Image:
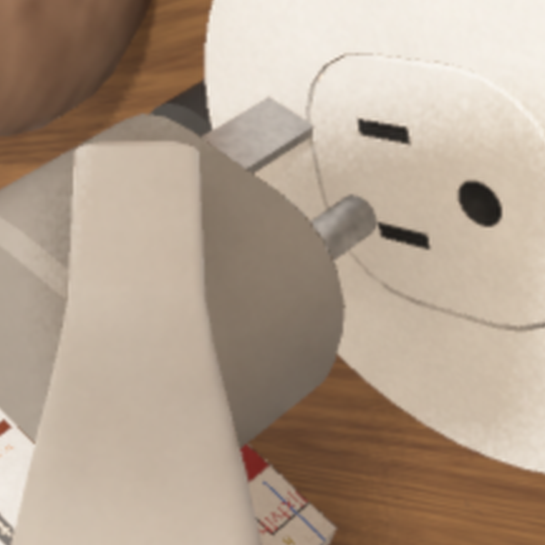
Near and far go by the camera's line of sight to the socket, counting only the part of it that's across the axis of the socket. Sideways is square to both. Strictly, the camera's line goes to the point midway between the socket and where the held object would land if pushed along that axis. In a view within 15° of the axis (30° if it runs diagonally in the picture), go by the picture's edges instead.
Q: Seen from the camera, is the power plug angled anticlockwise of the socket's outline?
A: No
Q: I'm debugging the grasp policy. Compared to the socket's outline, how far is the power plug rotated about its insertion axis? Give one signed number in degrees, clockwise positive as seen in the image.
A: 25°
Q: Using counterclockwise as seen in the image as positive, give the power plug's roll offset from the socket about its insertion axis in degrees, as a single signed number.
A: -25
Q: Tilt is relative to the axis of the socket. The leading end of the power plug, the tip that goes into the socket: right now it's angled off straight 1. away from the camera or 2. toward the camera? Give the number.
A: 1
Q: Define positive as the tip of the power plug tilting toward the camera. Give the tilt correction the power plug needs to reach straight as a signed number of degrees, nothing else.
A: 3
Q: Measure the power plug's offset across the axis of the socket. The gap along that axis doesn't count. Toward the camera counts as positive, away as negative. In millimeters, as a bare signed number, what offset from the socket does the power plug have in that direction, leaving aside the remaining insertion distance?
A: -8.9
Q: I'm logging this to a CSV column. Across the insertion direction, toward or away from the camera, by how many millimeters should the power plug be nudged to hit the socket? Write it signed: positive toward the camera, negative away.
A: 8.9
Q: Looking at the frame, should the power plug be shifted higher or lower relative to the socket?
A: Lower
